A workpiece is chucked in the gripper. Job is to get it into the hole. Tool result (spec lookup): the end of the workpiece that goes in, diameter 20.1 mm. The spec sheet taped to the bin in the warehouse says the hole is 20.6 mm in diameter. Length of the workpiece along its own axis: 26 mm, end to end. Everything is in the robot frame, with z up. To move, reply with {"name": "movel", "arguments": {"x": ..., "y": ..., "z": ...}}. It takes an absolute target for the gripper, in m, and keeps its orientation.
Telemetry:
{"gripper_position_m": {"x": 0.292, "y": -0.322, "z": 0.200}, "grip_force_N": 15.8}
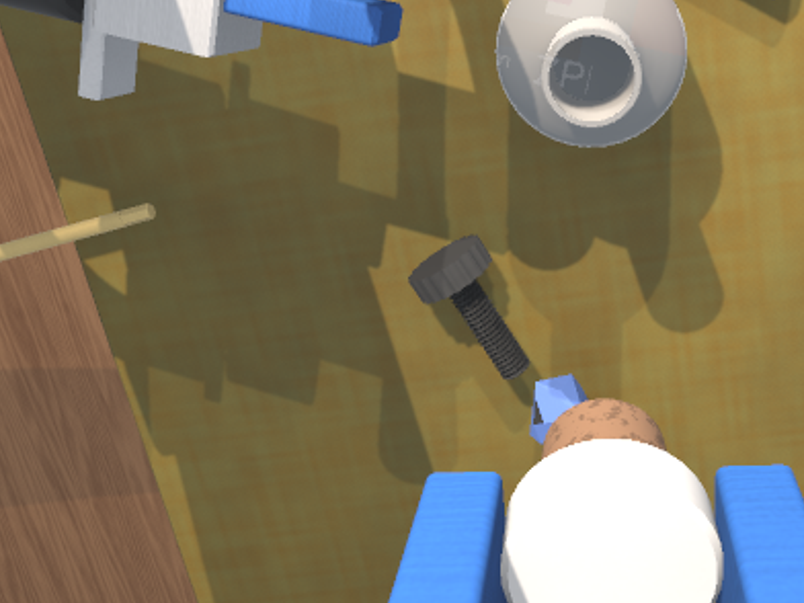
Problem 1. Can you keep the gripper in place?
{"name": "movel", "arguments": {"x": 0.292, "y": -0.322, "z": 0.200}}
